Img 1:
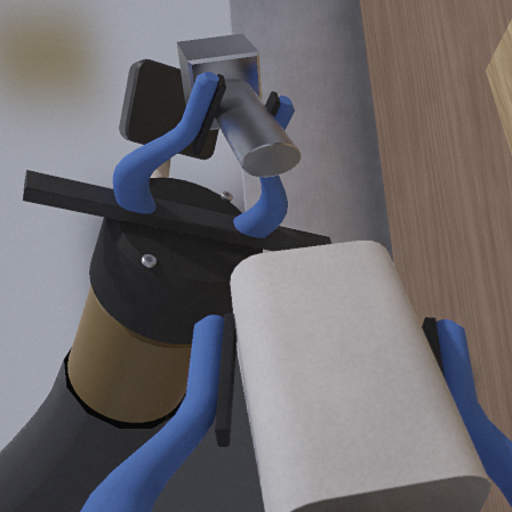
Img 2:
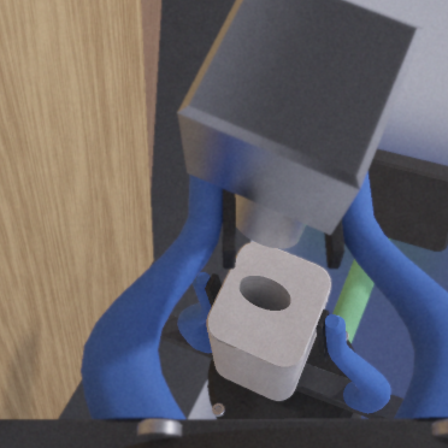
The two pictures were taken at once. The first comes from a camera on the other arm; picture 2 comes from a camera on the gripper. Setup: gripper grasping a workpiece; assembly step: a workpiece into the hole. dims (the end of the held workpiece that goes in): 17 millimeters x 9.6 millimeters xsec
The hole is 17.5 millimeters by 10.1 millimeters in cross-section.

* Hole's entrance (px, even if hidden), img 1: [321, 301]
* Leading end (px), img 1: [272, 160]
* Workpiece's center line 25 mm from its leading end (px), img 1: [249, 127]
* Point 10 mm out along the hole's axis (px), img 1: [311, 269]
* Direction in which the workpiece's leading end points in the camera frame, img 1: [0.28, 0.61, -0.74]
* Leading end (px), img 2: [266, 225]
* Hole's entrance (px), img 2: [264, 292]
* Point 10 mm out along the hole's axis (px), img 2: [265, 282]
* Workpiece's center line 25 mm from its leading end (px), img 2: [273, 195]
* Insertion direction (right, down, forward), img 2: [0.02, 0.49, 0.87]
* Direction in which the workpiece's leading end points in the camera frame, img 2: [-0.02, 0.33, 0.94]
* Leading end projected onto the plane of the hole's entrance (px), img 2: [262, 303]
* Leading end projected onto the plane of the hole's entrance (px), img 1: [317, 312]
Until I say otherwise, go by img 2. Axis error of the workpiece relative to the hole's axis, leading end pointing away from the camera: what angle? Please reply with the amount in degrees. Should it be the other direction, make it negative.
10.0
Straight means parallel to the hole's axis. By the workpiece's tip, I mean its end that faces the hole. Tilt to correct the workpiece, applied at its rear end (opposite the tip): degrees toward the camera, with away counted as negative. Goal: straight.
-10.0°
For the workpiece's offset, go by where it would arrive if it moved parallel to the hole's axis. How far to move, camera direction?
3.3 mm away from the camera.
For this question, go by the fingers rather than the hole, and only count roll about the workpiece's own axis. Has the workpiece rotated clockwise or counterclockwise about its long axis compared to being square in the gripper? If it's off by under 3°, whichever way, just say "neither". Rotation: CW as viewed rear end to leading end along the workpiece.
Clockwise
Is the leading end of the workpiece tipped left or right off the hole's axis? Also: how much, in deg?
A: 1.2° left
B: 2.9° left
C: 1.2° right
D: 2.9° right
B
